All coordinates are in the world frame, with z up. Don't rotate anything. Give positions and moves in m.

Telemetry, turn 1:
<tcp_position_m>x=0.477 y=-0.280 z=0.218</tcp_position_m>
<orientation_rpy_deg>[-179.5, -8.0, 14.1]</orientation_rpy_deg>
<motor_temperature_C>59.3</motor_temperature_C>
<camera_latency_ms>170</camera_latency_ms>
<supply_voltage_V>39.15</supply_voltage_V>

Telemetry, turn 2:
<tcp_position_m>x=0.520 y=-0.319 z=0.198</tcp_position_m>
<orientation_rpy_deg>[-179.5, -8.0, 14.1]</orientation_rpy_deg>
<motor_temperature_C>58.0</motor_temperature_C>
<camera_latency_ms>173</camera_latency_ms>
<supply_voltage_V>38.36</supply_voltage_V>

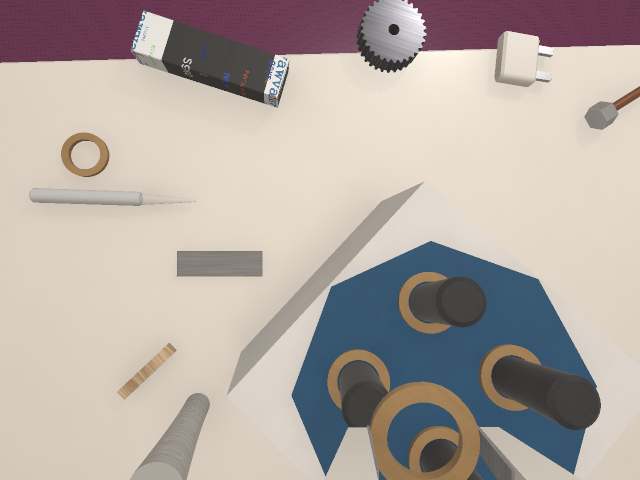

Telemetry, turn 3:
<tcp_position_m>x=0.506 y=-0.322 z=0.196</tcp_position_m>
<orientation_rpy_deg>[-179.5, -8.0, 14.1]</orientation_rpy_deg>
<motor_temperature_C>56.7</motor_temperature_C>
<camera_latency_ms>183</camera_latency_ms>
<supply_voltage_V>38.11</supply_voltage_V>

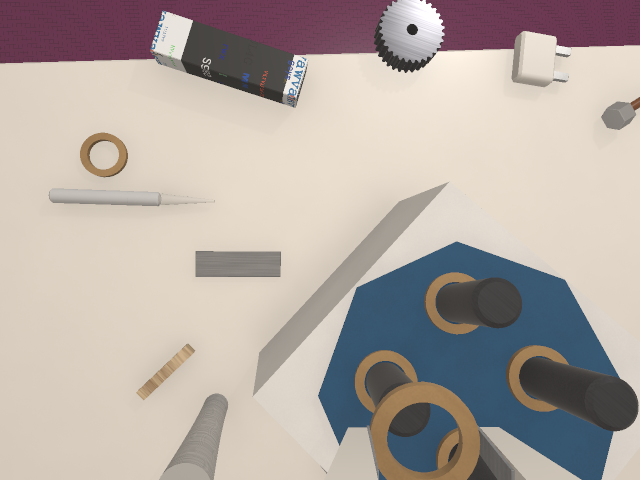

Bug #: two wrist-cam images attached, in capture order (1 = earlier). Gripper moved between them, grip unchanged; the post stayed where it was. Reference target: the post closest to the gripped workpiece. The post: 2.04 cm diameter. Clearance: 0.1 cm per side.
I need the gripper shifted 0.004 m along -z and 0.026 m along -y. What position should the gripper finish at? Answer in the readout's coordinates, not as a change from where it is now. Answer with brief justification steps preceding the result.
Now at x=0.506 y=-0.322 z=0.196
Move by x=0.000 y=-0.026 z=-0.004
x: 0.506 + 0.000 = 0.506
y: -0.322 - 0.026 = -0.348
z: 0.196 - 0.004 = 0.192
So: x=0.506 y=-0.348 z=0.192

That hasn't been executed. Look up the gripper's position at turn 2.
x=0.520 y=-0.319 z=0.198
